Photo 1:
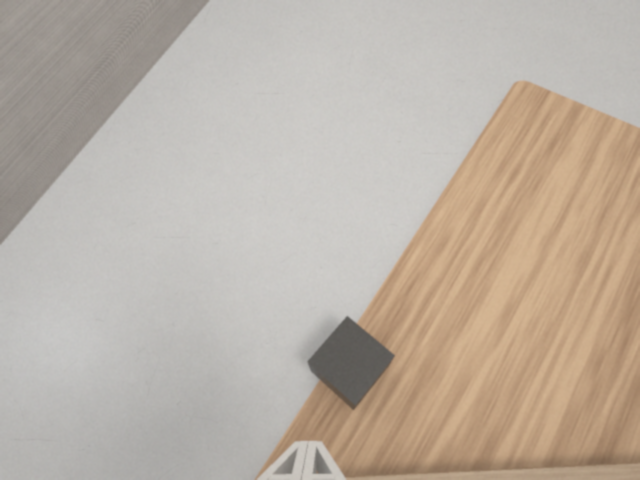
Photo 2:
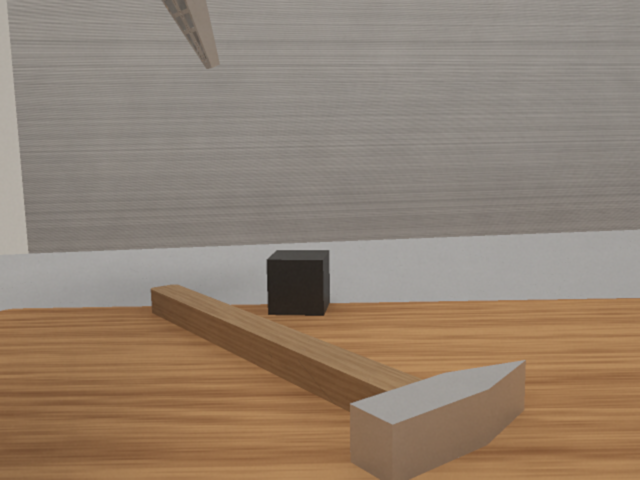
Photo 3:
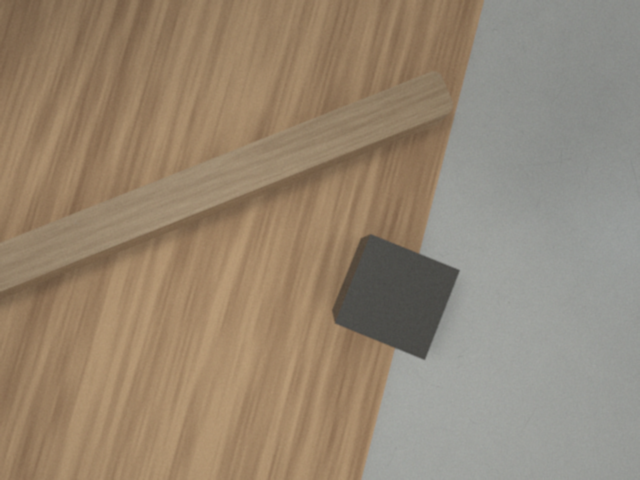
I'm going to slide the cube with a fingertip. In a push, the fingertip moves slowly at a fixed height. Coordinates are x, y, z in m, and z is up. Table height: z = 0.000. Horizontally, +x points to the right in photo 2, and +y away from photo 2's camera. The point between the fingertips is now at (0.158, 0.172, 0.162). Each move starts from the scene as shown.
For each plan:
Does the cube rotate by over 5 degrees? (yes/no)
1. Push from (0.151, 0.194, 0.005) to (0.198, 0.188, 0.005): no
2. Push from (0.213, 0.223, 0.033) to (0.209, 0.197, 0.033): no
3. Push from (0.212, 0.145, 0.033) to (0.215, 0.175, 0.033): yes
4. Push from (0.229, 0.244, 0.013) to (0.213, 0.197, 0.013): no
